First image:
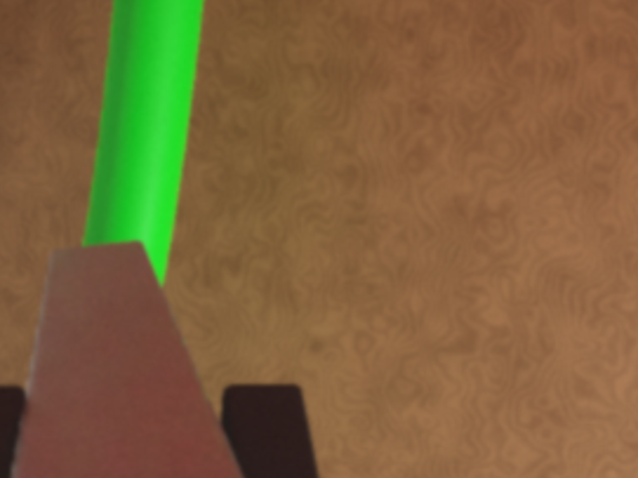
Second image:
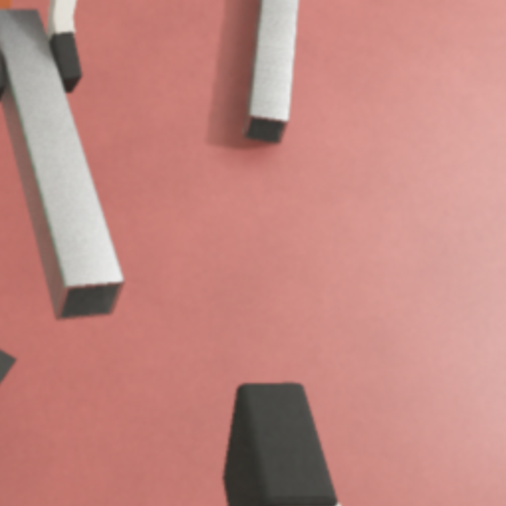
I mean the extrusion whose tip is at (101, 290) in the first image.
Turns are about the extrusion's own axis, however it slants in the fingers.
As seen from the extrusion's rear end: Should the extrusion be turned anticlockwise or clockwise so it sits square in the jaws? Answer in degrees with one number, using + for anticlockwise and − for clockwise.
-6
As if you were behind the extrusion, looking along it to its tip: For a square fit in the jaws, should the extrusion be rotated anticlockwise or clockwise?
Clockwise
